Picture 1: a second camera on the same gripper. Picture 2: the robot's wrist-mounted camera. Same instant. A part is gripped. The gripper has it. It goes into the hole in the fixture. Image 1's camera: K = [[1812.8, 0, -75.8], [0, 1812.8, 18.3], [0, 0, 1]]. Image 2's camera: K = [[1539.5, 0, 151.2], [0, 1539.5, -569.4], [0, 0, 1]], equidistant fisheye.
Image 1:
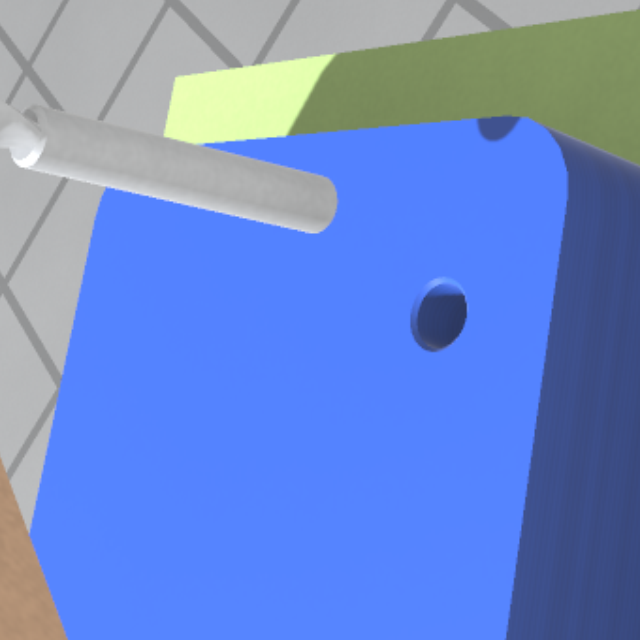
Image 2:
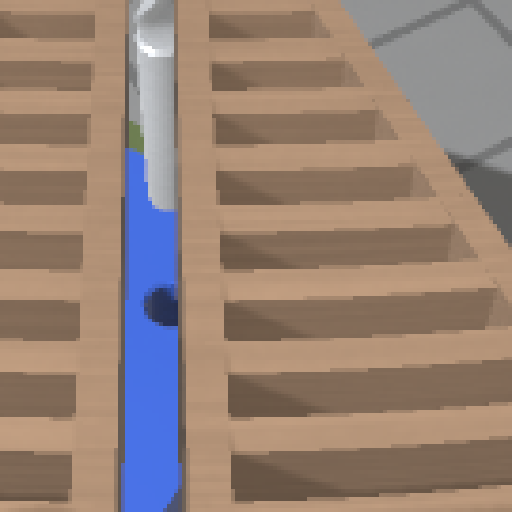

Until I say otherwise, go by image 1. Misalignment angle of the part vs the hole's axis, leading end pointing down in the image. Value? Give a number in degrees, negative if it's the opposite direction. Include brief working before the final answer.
Leading end at [320, 205]
30 mm back along its center line: [38, 138]
If it were straight, that would be at [38, 101]
The difference has a component of 34.6 px down in the image
At about 12.65 px/mm, that's 34.6 / 12.65 = 2.7 mm
Its tail end leans asin(2.7 / 30) = 5° that way, so its leading end points up in the image
So: -5
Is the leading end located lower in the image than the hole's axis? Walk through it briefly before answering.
Leading end at [320, 205], hole at [438, 314]
Gap along the axis ≈ 11.7 mm
Pushed straight in, it lands at [418, 241]
Its miss has a component of 61.8 px up in the image
Scale that way ≈ 11.36 px/mm
Offset = 61.8 / 11.36 = 5.4 mm
So: No
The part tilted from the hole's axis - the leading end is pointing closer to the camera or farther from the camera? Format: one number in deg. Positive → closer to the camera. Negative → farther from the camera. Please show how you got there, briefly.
Leading end at [320, 205]
30 mm back along its center line: [38, 138]
If it were straight, that would be at [38, 101]
The difference has a component of 10.0 px closer to the camera
At about 6.39 px/mm, that's 10.0 / 6.39 = 1.6 mm
Its tail end leans asin(1.6 / 30) = 3° that way, so its leading end points farther from the camera
So: -3
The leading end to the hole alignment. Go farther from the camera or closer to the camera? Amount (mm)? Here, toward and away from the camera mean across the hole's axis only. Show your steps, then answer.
Image 1: leading end at [320, 205], hole at [438, 314]
Image 2: leading end at [170, 194], hole at [172, 303]
Let g be the gap along the axis, d the offset away from image 1's camera, and s the offset downward in image 1
s ≈ -5.4 mm
In image 1 it looks 12.0 mm out along the axis: 0.72 g + 0.69 d + 0.02 s = 12.0
In image 2 it looks -0.1 mm across the axis (right is positive): -0.73 d - 0.69 s = -0.1
Solving: g = 11.8 mm, d = 5.2 mm
So: 5.2 mm closer
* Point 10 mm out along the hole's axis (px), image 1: [353, 284]
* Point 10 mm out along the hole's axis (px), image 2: [172, 257]
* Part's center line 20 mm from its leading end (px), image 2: [165, 97]
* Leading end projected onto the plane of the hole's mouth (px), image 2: [171, 251]
